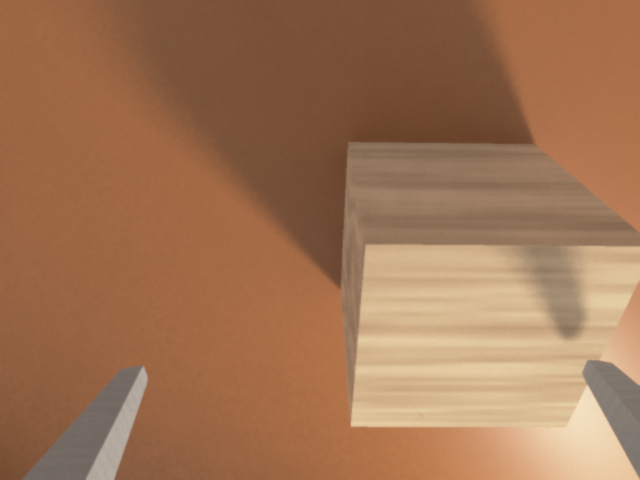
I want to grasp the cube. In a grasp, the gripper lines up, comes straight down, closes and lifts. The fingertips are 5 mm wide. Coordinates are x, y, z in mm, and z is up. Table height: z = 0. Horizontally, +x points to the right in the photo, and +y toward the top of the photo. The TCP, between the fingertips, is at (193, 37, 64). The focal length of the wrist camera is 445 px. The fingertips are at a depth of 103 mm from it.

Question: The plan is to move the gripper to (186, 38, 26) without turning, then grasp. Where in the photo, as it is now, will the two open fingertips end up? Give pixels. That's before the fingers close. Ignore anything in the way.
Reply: (163, 273) and (500, 268)

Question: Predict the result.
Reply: A finger hits the cube on the way in.

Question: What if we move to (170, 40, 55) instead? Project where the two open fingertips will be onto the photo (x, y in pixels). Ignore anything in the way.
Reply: (59, 335) and (476, 329)

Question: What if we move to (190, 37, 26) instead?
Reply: (175, 274) and (510, 269)
